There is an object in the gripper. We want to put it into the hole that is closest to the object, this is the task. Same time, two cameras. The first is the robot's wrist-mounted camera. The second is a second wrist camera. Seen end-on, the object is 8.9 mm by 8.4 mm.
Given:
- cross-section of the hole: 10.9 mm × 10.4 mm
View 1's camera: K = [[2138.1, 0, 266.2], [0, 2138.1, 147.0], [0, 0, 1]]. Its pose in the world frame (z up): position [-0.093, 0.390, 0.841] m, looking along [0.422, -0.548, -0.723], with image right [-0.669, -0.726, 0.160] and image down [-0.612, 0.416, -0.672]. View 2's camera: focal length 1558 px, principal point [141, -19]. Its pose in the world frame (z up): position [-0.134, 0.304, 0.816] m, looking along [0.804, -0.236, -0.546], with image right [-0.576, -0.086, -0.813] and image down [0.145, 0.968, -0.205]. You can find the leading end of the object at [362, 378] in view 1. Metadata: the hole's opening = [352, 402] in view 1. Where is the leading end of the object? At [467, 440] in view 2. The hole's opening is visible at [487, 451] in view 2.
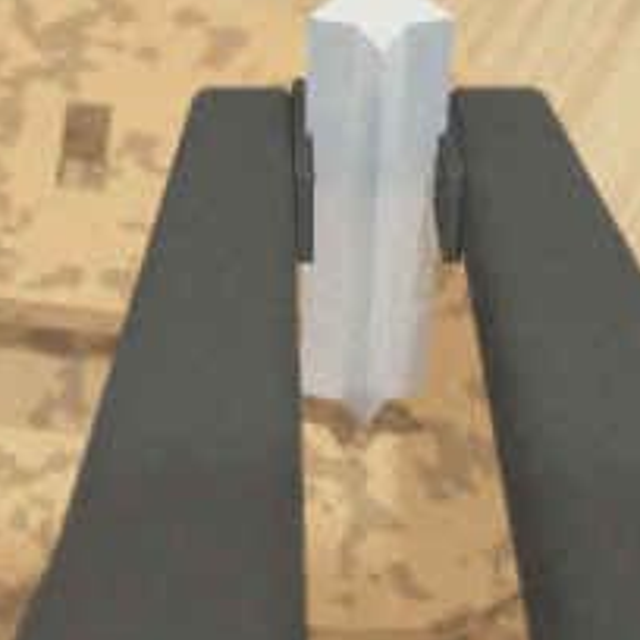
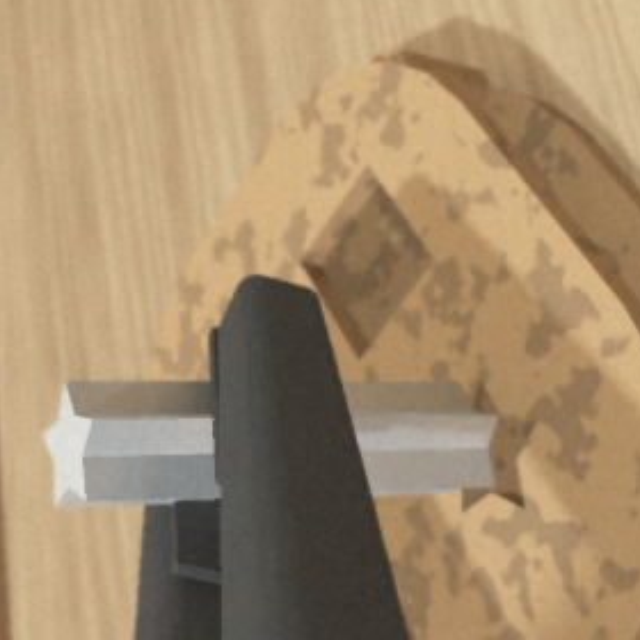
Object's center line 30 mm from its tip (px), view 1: [377, 63]
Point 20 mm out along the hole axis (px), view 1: [410, 223]
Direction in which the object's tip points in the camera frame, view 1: [0.00, 0.73, 0.68]
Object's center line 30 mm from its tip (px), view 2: [129, 447]
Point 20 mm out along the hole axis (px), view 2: [299, 440]
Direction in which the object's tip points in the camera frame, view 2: [0.90, 0.11, 0.43]
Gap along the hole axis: 2 mm
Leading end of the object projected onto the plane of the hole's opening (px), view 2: [485, 442]
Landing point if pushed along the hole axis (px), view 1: [357, 395]
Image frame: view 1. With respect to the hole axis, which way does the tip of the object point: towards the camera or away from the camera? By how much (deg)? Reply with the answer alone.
Towards, 1.3°
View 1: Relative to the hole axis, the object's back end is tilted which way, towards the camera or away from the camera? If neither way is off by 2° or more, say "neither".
neither
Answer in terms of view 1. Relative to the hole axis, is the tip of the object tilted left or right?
Right
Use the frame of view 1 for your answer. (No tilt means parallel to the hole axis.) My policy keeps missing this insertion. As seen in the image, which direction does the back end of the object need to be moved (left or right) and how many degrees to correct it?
Right, 9.9 degrees
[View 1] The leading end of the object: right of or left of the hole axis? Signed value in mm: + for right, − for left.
0
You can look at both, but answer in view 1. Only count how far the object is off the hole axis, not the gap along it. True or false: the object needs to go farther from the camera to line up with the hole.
False
